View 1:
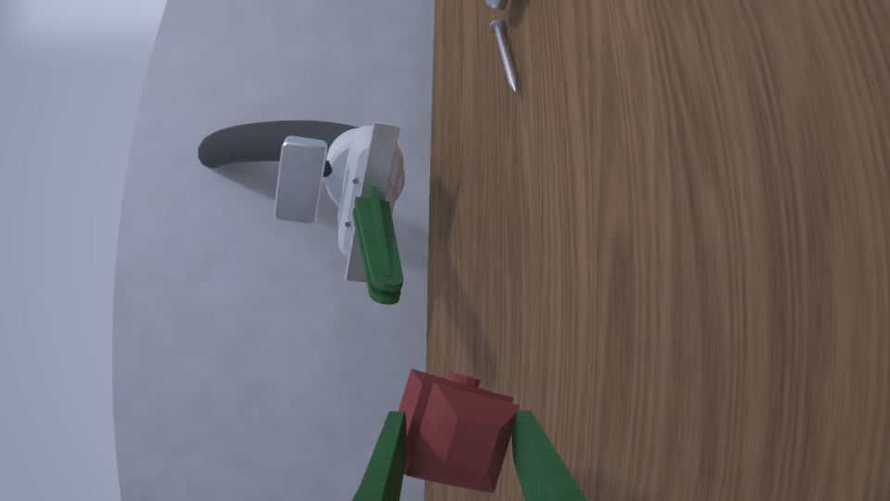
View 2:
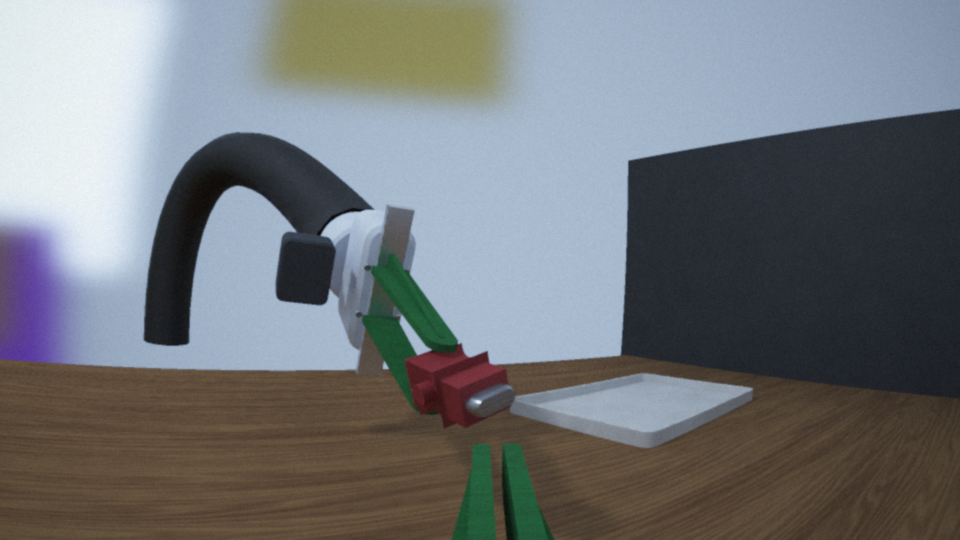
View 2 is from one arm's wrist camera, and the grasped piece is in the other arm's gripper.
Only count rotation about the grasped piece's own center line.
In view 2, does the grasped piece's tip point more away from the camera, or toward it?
Toward
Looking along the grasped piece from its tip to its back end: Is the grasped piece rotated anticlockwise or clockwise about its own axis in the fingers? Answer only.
Anticlockwise
